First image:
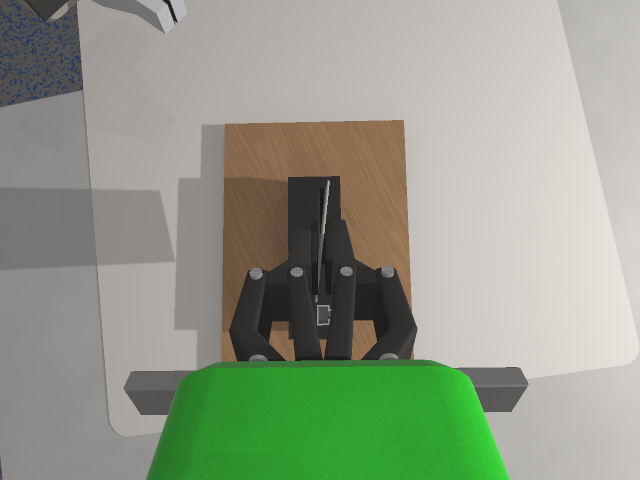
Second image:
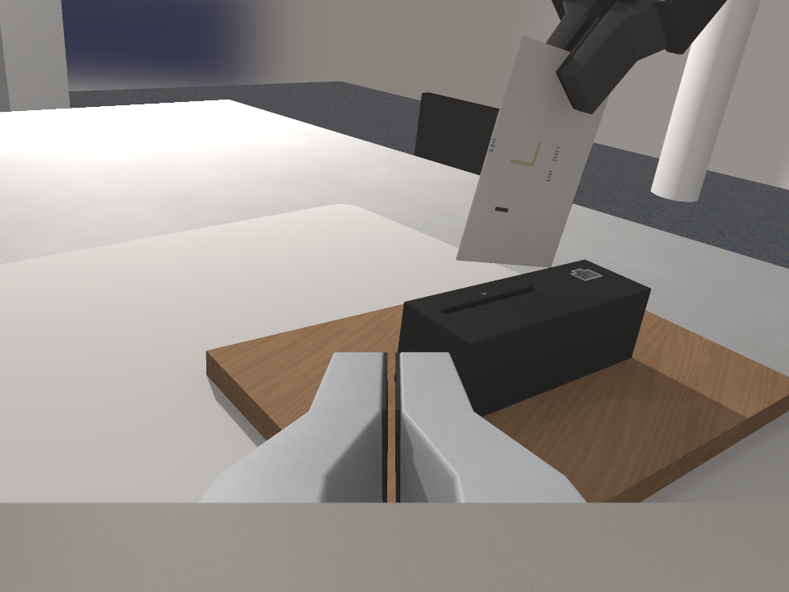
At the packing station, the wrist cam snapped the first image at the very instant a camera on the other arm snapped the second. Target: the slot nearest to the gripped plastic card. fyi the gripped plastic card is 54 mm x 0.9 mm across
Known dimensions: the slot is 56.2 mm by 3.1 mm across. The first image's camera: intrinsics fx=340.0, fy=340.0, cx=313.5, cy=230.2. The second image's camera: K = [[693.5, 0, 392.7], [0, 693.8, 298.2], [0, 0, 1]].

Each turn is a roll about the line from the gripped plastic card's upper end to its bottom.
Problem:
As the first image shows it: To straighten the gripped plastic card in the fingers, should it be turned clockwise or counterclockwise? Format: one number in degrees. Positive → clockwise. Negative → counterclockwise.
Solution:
-7
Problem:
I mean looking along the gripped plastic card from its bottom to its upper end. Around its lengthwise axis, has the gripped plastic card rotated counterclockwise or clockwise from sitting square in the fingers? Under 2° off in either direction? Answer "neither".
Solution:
Counterclockwise
